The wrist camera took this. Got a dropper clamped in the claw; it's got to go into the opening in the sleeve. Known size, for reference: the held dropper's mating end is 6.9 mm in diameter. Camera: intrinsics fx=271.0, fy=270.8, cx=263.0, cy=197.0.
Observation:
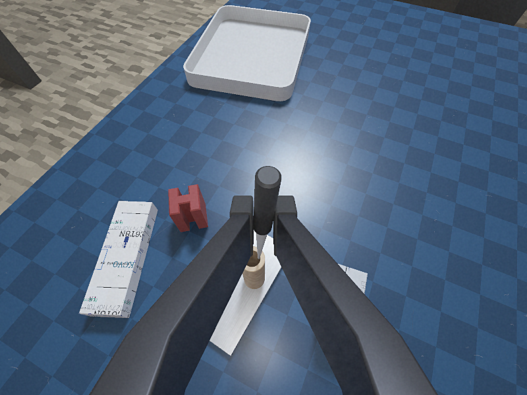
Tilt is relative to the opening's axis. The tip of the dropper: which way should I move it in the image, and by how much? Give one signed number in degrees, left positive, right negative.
-3°

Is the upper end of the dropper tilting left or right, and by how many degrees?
Right, 3 degrees

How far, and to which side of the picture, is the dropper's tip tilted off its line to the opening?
3° to the left

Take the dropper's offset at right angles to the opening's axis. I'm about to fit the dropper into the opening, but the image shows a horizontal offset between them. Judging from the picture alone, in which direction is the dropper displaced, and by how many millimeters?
Right, 4.6 mm.

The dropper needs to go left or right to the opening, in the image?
Left

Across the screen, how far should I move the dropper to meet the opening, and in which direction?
4.6 mm to the left

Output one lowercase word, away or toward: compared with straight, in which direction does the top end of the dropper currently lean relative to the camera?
toward

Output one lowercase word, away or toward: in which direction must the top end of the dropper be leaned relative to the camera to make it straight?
away

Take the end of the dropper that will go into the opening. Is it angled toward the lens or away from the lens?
Away from the lens

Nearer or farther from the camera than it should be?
nearer

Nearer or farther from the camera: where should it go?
farther

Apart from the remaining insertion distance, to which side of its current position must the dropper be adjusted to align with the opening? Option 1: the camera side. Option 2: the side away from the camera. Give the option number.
2
